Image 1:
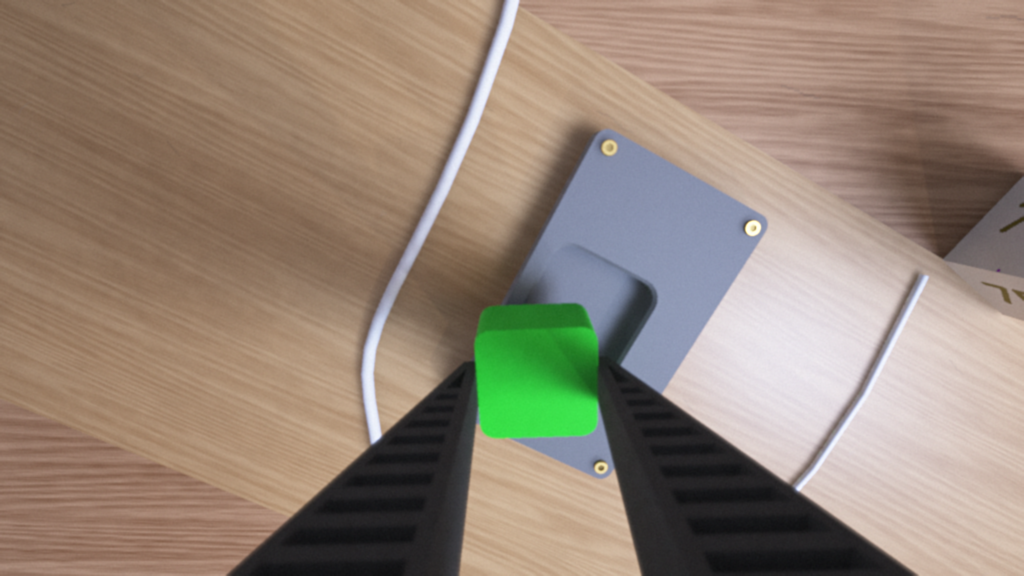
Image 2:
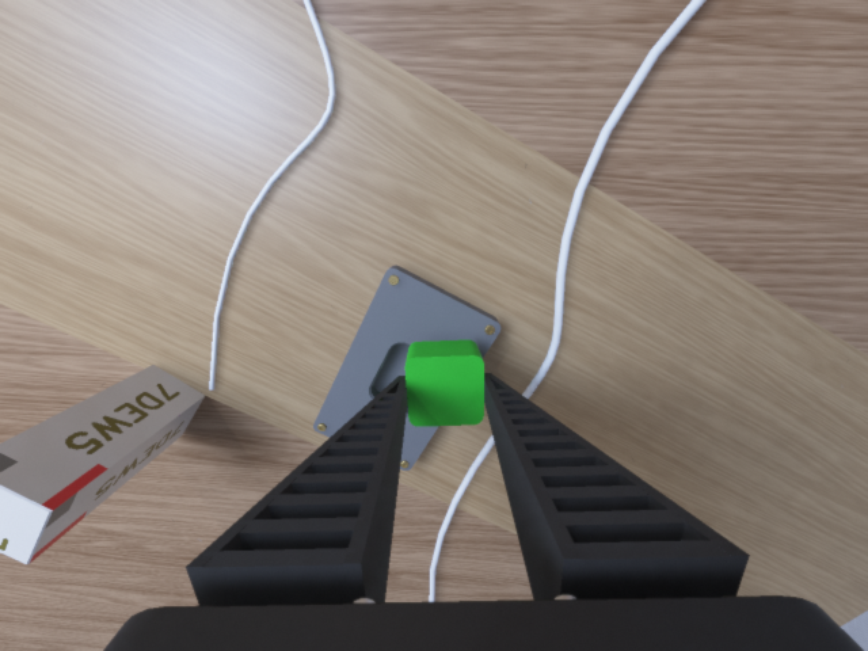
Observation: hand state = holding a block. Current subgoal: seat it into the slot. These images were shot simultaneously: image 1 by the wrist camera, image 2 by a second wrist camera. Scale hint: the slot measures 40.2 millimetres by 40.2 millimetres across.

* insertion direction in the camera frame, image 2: [0.05, -0.34, 0.94]
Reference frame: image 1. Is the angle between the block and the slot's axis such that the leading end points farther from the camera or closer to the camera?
closer
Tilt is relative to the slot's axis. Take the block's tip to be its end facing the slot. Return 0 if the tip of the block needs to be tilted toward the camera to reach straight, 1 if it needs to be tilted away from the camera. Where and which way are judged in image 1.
1
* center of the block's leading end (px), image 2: (443, 372)
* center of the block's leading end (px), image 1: (534, 354)
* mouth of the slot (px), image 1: (583, 315)
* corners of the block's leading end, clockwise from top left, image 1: (478, 306), (587, 302), (587, 399), (485, 402)
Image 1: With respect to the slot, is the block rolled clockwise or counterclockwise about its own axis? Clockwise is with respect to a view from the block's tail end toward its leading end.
counterclockwise
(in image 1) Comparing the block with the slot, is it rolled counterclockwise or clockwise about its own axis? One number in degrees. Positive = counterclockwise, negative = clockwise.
30.2
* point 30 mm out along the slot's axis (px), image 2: (406, 415)
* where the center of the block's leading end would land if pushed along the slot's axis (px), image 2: (443, 366)
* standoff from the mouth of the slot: 7 mm
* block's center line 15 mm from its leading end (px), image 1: (536, 373)
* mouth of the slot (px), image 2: (412, 384)
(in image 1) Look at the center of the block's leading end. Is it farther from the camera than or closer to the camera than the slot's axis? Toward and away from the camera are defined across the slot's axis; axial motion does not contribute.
farther
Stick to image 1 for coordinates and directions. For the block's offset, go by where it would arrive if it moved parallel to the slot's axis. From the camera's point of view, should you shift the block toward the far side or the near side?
The near side
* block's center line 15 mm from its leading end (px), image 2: (444, 385)
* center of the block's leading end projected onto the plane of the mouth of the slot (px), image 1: (533, 346)
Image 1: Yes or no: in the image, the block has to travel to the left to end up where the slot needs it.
No
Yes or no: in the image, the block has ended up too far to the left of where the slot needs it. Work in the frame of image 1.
Yes
